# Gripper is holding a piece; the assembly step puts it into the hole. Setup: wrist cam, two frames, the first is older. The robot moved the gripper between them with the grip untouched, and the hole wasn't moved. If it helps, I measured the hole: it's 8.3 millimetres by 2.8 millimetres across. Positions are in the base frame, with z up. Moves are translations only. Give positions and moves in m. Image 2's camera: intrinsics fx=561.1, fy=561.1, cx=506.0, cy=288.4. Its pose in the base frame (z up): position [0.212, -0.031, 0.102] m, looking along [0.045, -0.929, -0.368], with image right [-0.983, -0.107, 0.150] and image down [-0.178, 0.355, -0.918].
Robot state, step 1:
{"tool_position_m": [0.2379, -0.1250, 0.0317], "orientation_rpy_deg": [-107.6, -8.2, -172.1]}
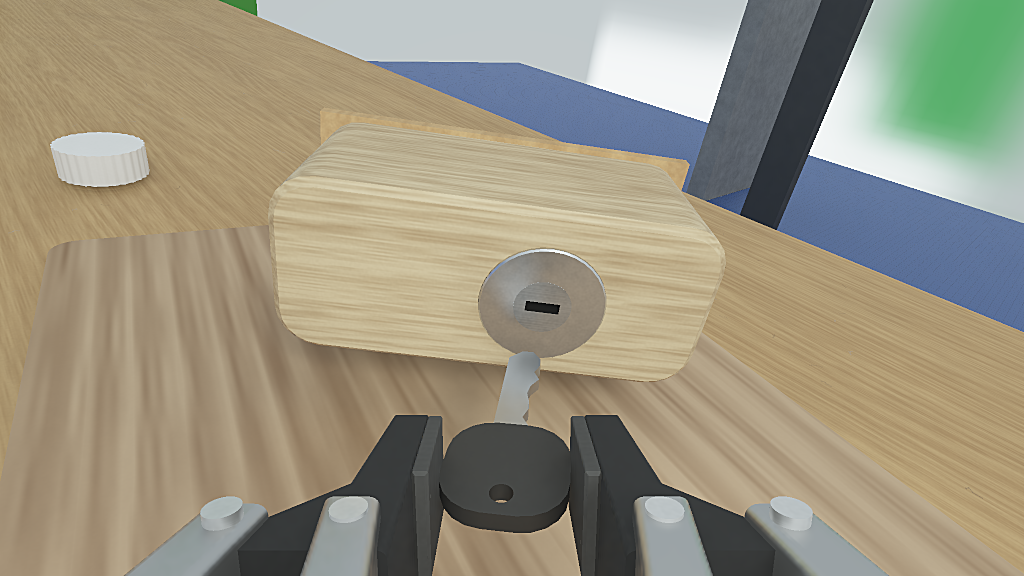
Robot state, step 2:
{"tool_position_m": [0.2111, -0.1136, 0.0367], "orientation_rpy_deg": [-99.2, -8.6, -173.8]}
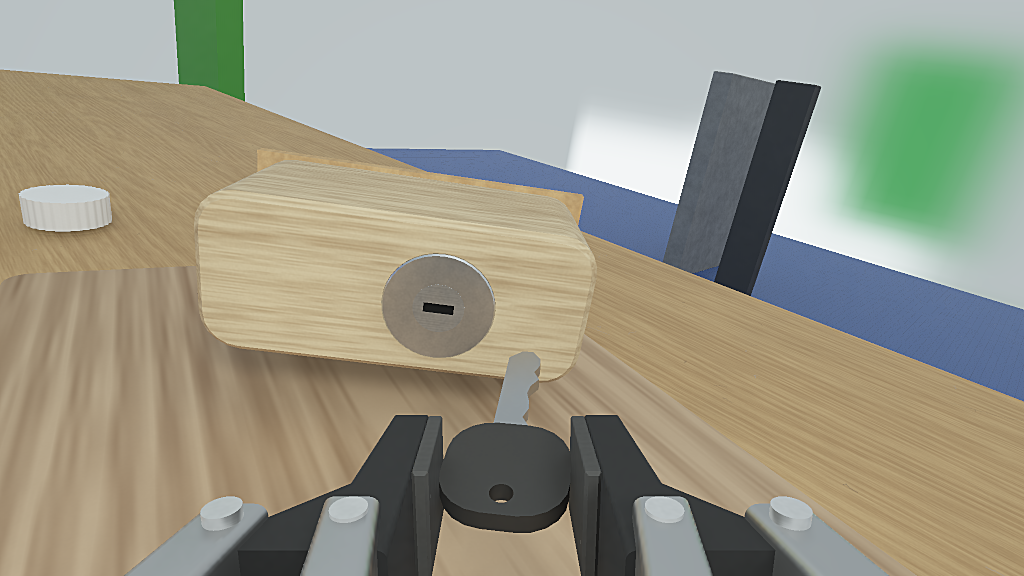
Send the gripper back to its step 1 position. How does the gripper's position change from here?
[0.0268, -0.0114, -0.0050]
